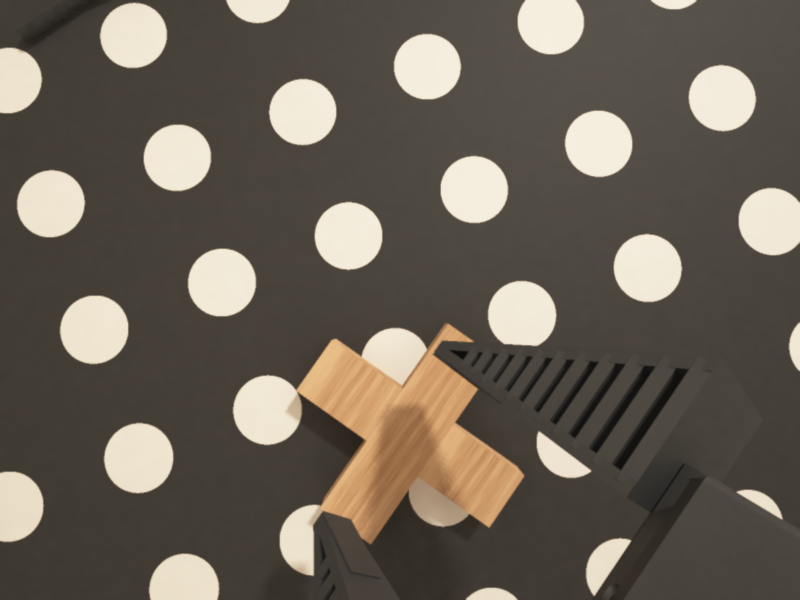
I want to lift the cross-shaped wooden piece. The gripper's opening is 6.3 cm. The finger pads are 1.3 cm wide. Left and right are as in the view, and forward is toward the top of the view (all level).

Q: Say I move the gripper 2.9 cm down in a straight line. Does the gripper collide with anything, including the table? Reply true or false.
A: true
